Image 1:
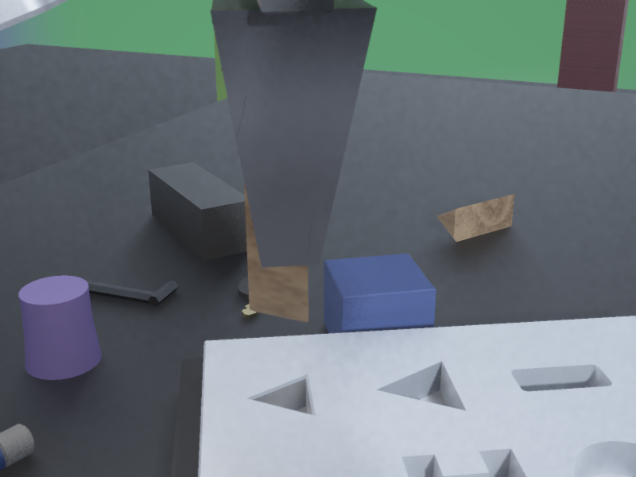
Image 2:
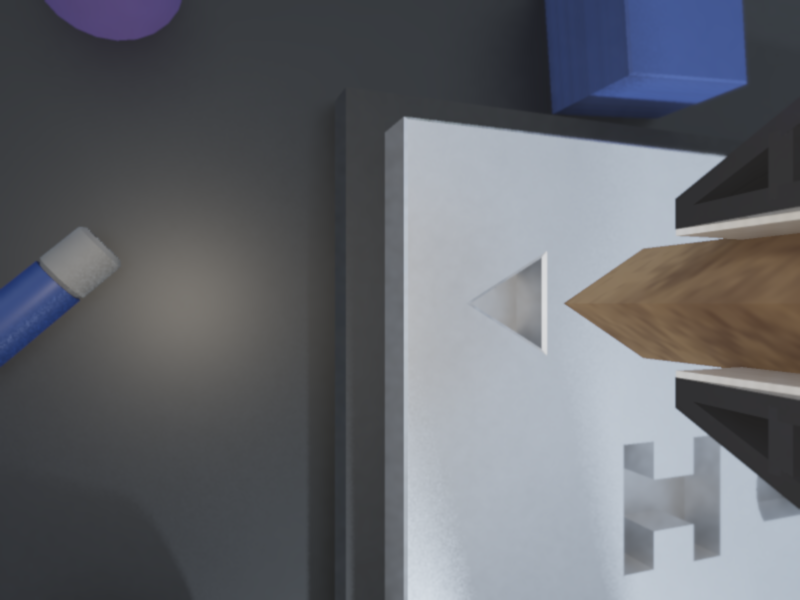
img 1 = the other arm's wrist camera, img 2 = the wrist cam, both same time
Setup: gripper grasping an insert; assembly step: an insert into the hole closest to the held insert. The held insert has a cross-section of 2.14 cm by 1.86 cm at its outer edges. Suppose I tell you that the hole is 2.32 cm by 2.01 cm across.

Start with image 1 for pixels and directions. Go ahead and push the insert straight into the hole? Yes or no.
No. Move the insert 0.5 mm right. Then guide it straight in.
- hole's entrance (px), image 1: [290, 395]
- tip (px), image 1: [286, 310]
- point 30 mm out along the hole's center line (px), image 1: [288, 319]
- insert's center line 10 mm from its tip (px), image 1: [286, 283]
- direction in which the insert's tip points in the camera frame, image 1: [0.01, 0.93, 0.37]
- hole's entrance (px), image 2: [520, 303]
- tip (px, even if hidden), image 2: [613, 303]
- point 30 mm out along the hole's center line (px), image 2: [603, 303]
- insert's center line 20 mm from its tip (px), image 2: [699, 303]
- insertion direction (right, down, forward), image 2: [-0.35, 0.00, 0.94]
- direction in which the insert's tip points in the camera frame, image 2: [-0.35, 0.00, 0.94]
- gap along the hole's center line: 33.3 mm
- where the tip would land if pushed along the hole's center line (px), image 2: [519, 303]
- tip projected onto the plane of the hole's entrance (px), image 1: [288, 395]
